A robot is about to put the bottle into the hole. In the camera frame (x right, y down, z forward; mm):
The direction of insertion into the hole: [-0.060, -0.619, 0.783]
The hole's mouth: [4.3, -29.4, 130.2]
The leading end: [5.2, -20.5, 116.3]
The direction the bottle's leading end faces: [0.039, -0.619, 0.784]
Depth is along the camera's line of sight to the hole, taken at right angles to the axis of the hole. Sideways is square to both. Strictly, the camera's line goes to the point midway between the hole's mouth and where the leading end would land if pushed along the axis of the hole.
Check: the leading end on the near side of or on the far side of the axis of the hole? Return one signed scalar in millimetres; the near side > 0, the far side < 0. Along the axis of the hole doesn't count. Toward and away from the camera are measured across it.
1.6
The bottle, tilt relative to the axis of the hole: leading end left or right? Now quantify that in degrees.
6 deg right
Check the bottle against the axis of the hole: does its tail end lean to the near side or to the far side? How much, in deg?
1 deg to the near side
